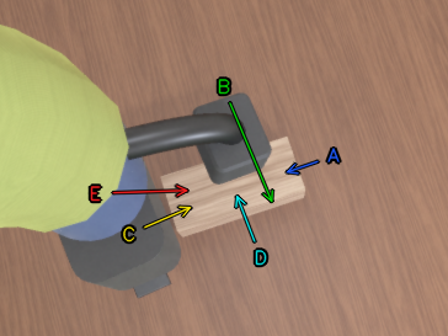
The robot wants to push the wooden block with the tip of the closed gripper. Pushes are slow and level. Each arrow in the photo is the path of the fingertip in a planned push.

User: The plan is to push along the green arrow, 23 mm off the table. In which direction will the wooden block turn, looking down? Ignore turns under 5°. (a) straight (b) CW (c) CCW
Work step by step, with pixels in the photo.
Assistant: The push goes from [229, 102] to [271, 201].
In the photo, it goes mostly down.
The center of mass is at [234, 187].
The push's line passes right of the center of mass.
Pushing down, right of the center of mass, turns it clockwise.
Answer: b
